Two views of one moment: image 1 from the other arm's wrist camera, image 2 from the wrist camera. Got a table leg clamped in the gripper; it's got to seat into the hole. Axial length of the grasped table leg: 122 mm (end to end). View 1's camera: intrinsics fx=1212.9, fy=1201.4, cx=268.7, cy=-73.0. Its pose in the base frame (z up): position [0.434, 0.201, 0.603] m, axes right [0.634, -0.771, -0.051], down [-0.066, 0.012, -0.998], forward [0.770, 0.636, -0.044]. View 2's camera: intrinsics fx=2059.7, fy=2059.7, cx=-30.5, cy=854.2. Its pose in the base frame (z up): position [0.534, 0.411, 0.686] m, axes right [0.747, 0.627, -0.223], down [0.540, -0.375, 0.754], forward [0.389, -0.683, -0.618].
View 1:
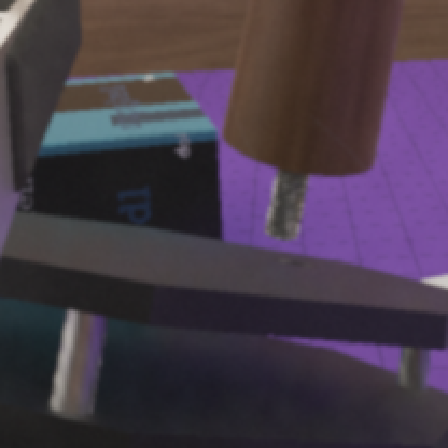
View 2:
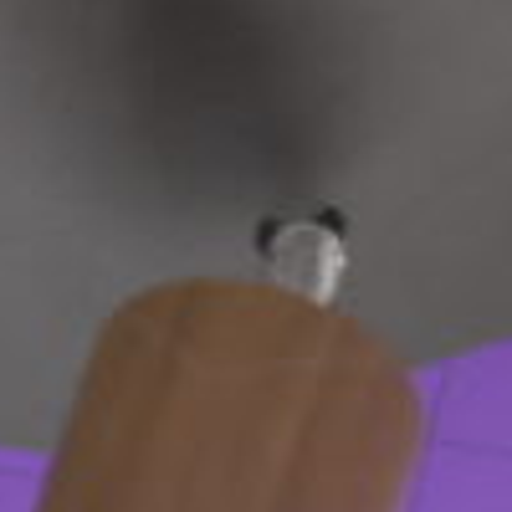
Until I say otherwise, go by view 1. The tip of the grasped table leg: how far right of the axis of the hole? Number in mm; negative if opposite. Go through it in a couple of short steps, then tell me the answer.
Tip at (281, 233), hole at (294, 262)
Gap along the axis ≈ 4.5 mm
Pushed straight in, it lands at (277, 260)
Its miss has a component of 17.2 px left
Scale that way ≈ 5.84 px/mm
Offset = 17.2 / 5.84 = 2.9 mm
=> -2.9

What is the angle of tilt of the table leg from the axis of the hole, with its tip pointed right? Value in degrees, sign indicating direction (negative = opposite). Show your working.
Tip at (281, 233)
30 mm back along its center line: (313, 69)
If it were straight, that would be at (306, 62)
The difference has a component of 8.5 px right
At about 5.79 px/mm, that's 8.5 / 5.79 = 1.5 mm
Its back end leans asin(1.5 / 30) = 3° that way, so its tip points left
=> -3

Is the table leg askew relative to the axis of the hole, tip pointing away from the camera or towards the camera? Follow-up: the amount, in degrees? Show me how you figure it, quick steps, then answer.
If it were straight, the table leg would be seen about 87° from end-on
It's seen about 67° from end-on
Its back end leans 87 - 67 = 20° towards the camera, so its tip points away from the camera
=> Away, 20°

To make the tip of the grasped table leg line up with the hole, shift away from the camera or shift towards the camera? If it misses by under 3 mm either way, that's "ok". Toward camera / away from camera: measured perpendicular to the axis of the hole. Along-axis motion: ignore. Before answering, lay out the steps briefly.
View 1: tip at (281, 233), hole at (294, 262)
View 2: tip at (309, 248), hole at (300, 233)
Let g be the gap along the axis, d the offset away from view 1's camera, and s the offset to the right in view 1
s ≈ -2.9 mm
In view 1 it looks 4.5 mm out along the axis: 1.0 g + 0.07 d = 4.5
In view 2 it looks 0.5 mm across the axis (right is positive): 0.97 d - 0.25 s = 0.5
Solving: g = 4.5 mm, d = -0.2 mm
=> ok
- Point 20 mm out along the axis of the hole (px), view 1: (310, 146)
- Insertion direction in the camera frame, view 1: [-0.15, 0.97, -0.20]
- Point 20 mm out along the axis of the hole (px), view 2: (325, 423)
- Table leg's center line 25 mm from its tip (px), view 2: (222, 490)
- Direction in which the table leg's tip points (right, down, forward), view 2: [0.33, -0.85, 0.40]
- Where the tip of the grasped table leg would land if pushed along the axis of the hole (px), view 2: (303, 207)
